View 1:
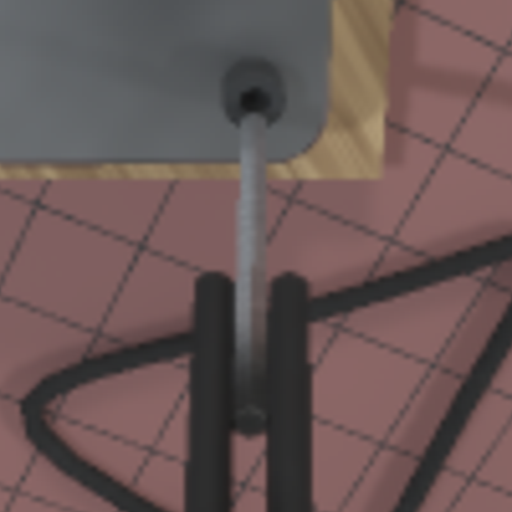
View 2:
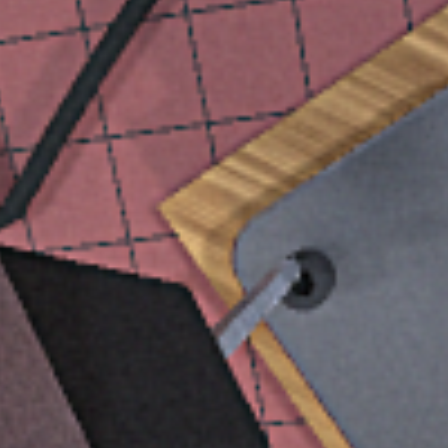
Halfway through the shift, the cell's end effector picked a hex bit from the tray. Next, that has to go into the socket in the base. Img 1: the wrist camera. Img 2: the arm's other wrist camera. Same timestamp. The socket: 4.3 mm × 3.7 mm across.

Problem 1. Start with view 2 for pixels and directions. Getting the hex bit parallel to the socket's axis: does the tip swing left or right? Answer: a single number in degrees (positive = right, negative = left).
2.2
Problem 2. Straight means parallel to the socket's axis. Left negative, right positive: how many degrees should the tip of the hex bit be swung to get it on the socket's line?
2.2°
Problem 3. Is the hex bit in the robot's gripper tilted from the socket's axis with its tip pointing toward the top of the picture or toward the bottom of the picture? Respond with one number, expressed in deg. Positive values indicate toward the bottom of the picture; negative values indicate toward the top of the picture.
1.1
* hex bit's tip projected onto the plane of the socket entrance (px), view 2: (290, 268)
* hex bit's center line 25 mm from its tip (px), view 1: (252, 205)
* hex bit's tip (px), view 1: (254, 124)
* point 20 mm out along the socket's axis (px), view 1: (260, 164)
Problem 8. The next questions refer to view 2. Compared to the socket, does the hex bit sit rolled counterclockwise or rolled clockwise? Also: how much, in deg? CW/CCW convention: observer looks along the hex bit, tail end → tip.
Can't tell exactly from this view: probably between 12.0° clockwise and 31.0° counterclockwise. I'd look again from closer, or from another side.
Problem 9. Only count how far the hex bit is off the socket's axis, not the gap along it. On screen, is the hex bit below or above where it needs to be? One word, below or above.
above
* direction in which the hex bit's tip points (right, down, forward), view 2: [0.09, -0.27, 0.96]
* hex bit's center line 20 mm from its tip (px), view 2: (260, 300)
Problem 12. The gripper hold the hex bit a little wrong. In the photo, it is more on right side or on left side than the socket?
Left side
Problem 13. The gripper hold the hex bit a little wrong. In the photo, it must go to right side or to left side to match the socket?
Right side
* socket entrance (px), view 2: (301, 284)
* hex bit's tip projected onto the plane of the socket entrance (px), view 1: (253, 122)
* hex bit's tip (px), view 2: (289, 269)
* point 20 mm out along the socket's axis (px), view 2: (268, 319)
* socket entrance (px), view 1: (254, 102)
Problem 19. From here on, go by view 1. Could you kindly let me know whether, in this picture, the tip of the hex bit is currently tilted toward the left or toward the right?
The tip is tilted toward the right.
